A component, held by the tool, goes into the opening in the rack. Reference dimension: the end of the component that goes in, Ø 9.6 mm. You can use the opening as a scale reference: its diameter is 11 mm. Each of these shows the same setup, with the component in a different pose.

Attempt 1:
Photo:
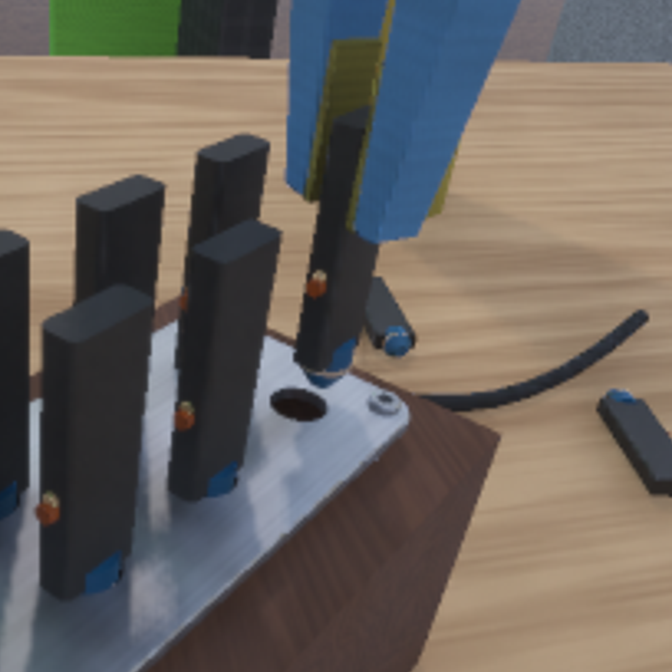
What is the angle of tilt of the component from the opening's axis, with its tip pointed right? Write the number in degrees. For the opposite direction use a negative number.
+1
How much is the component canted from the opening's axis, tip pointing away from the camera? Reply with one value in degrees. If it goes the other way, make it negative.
-2
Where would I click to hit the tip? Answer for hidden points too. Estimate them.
(320, 381)

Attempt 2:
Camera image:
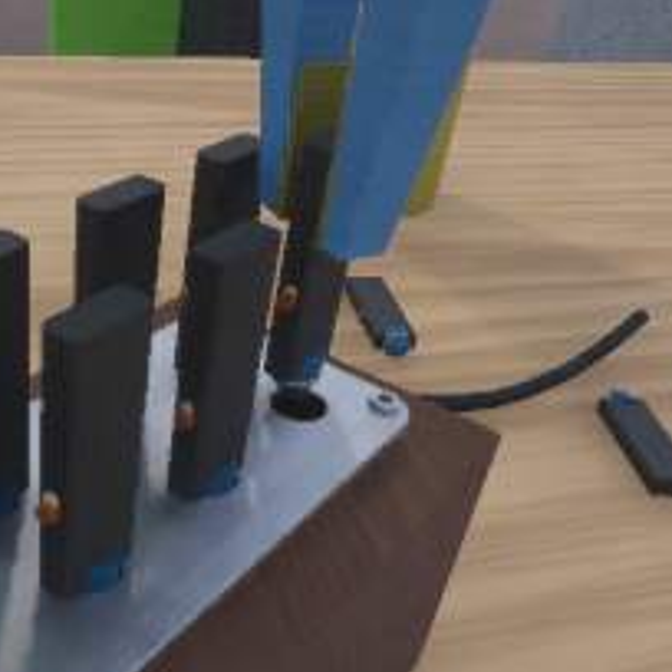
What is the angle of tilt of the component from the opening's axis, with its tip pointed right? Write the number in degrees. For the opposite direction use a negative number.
0
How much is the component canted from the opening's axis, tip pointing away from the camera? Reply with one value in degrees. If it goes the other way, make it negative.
0
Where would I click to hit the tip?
(290, 390)

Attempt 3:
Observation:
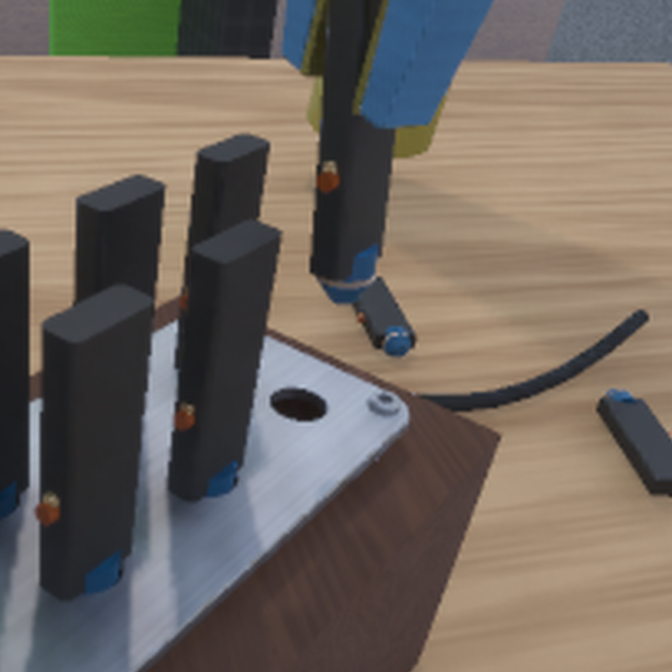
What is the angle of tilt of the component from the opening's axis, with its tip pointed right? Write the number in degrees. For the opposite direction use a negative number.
+6
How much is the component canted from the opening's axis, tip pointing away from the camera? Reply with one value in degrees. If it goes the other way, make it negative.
-4
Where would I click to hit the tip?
(342, 299)

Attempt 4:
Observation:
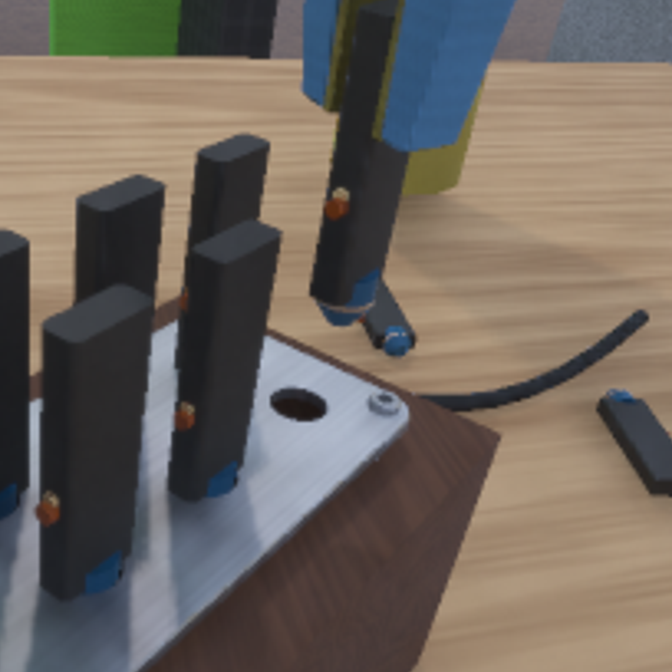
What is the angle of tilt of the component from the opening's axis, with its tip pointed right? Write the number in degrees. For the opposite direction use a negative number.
+1
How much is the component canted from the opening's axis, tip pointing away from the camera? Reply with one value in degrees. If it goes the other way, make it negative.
0
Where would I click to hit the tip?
(339, 320)

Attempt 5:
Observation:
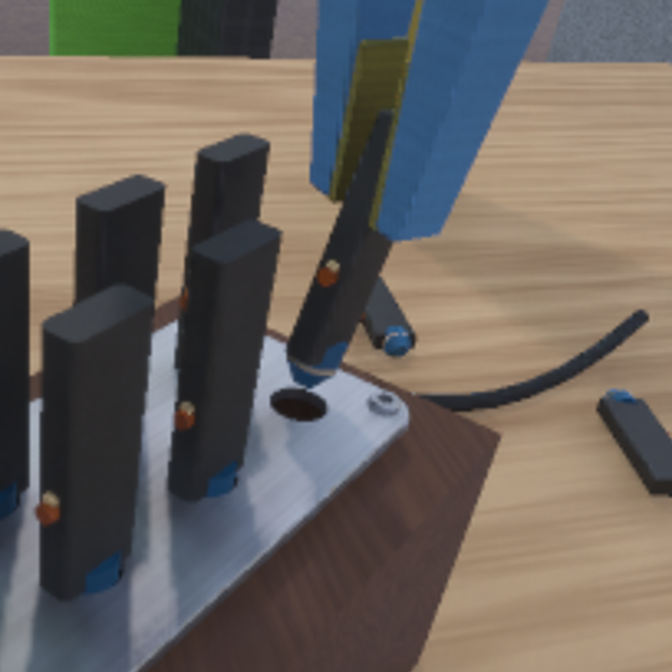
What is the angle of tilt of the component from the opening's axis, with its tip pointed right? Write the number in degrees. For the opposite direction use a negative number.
-10
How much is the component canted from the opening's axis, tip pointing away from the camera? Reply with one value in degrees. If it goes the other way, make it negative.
-9
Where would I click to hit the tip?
(303, 381)

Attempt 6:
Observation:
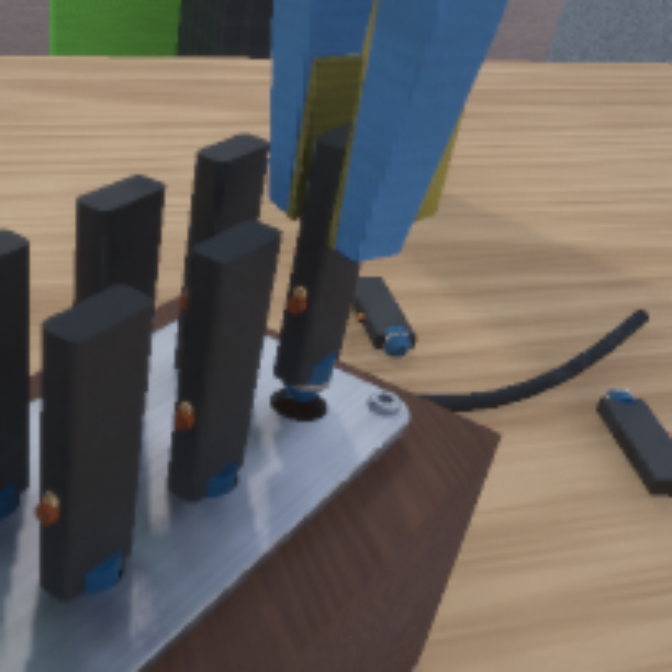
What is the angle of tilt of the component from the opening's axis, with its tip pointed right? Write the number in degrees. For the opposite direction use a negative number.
0
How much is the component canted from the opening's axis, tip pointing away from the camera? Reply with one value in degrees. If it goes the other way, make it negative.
0
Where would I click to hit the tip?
(300, 394)

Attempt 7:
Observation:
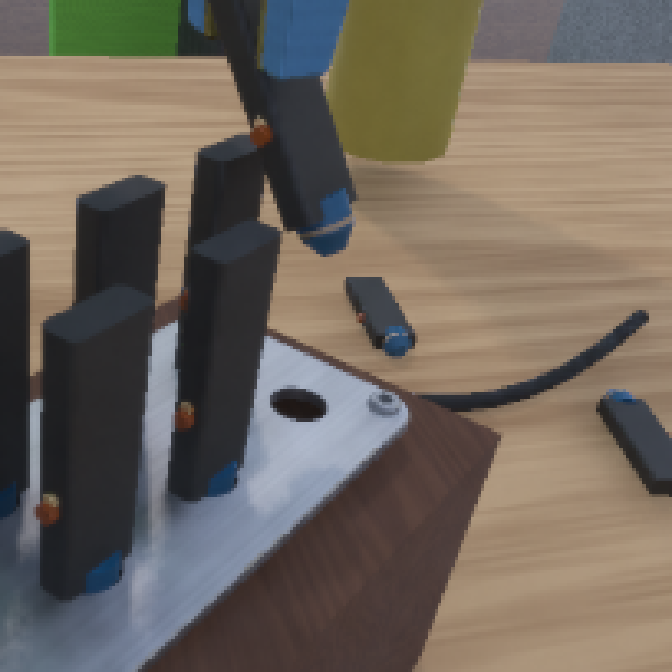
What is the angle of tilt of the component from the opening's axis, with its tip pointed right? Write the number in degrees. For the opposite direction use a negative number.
+29
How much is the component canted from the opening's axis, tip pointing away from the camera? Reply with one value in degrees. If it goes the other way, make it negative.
-14
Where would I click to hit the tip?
(334, 251)
